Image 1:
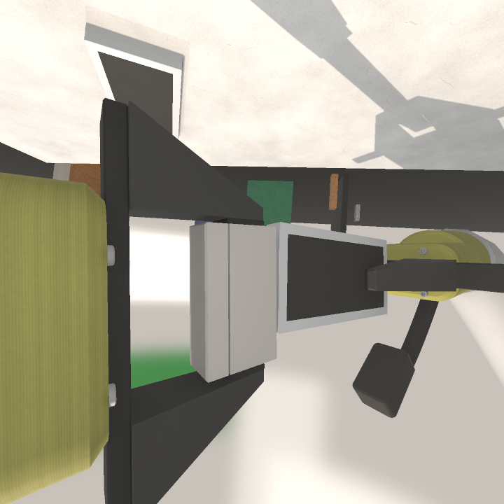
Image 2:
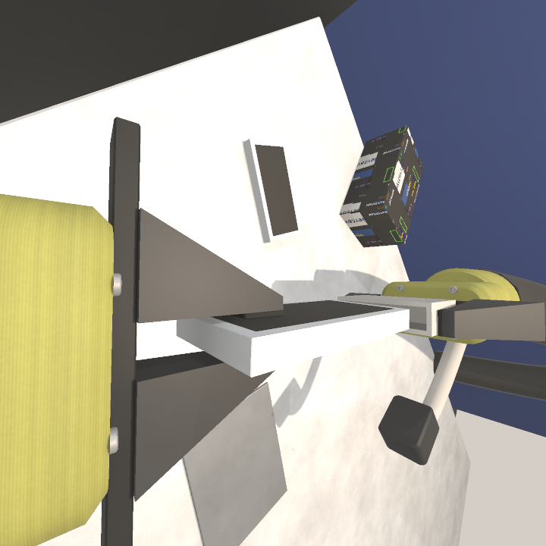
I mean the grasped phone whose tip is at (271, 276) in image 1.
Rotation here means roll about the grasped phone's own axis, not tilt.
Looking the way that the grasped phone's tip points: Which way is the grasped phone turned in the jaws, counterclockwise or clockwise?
clockwise
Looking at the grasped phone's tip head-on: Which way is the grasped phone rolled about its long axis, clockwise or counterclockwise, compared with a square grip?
counterclockwise
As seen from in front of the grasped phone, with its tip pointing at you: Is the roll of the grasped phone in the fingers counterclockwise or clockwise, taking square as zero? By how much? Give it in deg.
2.5 degrees counterclockwise
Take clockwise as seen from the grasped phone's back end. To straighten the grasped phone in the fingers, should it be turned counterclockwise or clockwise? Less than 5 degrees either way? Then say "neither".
neither
